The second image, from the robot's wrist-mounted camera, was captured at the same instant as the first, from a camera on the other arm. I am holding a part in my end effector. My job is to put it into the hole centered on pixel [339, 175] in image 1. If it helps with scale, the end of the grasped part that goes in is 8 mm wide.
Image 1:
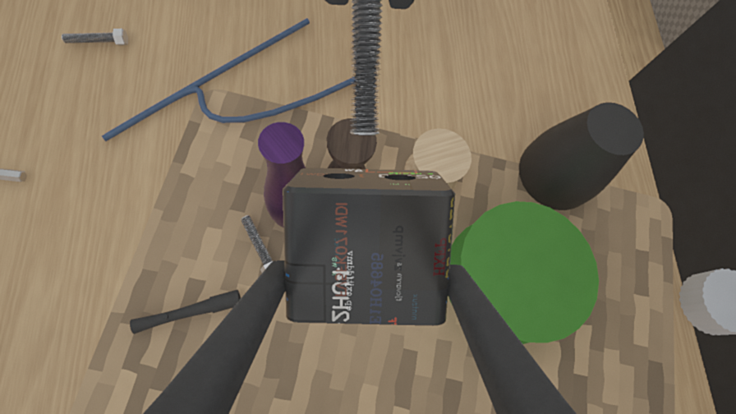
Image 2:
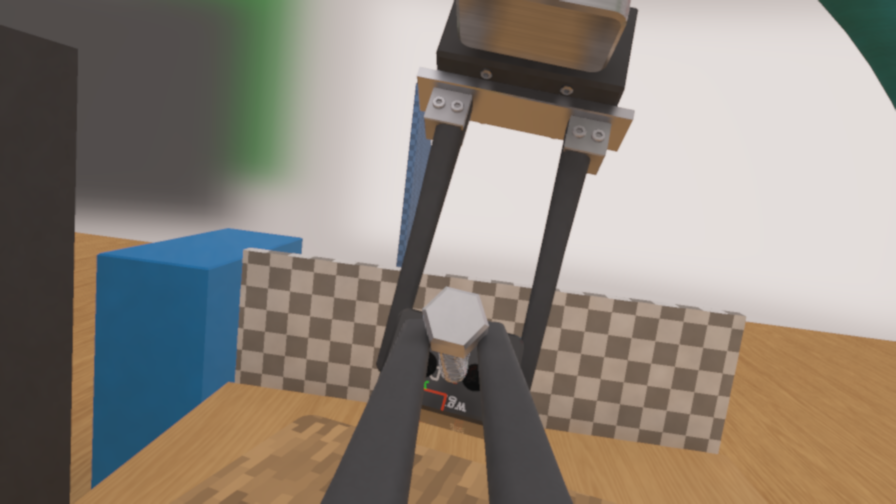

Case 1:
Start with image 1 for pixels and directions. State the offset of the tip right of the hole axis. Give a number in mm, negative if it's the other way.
+6.7
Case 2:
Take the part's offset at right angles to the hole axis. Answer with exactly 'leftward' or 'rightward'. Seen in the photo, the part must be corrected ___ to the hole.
leftward
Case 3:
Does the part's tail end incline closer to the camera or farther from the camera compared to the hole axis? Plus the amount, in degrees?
0°
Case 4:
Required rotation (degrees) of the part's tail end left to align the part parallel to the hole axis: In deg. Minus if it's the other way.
0
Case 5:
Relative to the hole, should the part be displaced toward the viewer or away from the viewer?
Toward the viewer
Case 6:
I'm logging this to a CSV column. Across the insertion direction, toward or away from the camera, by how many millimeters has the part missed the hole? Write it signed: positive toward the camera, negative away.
-1.4
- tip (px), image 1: (364, 133)
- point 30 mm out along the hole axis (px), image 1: (339, 59)
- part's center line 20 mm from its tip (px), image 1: (366, 55)
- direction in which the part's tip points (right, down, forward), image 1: [-0.02, 0.97, 0.25]
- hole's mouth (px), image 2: (475, 377)
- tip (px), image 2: (453, 369)
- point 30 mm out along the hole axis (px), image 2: (480, 353)
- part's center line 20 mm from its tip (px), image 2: (454, 352)
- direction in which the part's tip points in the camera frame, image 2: [0.00, 0.42, 0.91]
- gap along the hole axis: 11.3 mm
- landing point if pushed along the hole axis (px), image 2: (453, 377)
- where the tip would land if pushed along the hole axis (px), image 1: (363, 175)
